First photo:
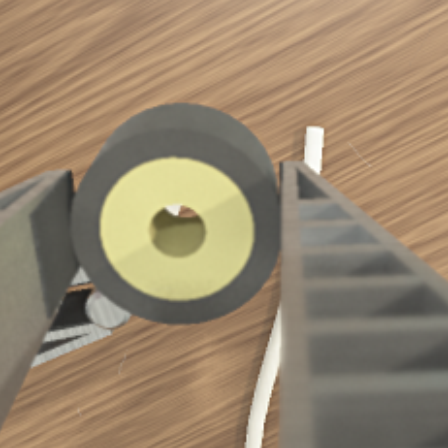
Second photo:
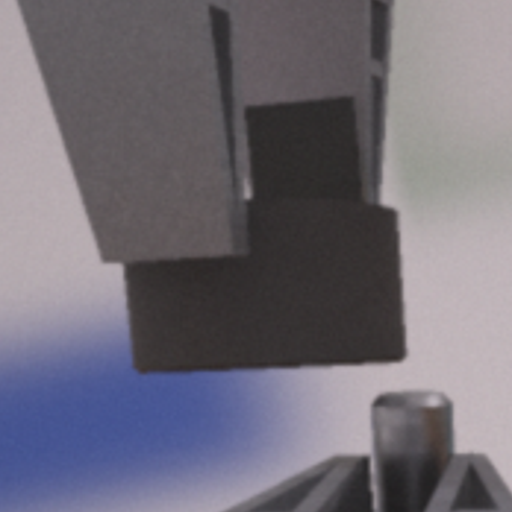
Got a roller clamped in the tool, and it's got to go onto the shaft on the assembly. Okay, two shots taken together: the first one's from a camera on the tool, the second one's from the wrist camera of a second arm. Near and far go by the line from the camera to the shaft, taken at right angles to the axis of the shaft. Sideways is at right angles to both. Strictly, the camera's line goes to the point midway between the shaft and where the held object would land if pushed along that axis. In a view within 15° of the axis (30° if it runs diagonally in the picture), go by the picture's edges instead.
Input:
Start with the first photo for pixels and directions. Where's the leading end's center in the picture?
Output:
(185, 193)
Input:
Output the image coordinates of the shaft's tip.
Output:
(107, 312)
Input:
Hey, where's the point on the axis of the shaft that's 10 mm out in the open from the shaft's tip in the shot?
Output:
(96, 337)
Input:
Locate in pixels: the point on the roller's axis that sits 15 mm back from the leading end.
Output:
(179, 220)
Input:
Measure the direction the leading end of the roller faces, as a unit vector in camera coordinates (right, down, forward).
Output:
[-0.05, -0.39, 0.92]
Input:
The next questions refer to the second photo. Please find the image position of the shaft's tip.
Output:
(411, 393)
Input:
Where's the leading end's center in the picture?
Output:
(274, 367)
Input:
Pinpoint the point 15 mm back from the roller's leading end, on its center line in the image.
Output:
(264, 255)
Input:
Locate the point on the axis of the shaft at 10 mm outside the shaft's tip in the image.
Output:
(407, 306)
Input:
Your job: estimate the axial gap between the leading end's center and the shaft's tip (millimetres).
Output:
2
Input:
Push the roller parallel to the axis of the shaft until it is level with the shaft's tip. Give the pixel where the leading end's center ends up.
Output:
(274, 379)
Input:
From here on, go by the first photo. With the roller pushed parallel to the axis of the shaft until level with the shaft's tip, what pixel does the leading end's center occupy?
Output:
(186, 191)
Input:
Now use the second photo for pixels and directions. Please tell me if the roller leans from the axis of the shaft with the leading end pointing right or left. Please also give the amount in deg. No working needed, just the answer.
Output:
1° right
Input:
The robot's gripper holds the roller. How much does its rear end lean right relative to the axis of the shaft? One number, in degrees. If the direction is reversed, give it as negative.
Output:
-1
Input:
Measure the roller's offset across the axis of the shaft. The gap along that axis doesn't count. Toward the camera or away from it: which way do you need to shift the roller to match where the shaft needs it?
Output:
Toward
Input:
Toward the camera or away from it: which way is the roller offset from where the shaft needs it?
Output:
Away
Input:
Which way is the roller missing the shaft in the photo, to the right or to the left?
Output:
It's missing it to the left.
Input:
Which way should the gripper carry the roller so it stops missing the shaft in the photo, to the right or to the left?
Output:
It should carry it to the right.
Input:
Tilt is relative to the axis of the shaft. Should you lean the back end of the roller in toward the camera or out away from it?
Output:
toward
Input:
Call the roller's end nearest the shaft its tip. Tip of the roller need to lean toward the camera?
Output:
No
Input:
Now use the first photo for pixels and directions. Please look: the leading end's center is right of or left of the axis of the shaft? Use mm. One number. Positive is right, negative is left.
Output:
6
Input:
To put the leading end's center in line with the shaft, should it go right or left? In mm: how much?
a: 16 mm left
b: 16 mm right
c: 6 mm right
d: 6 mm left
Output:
d
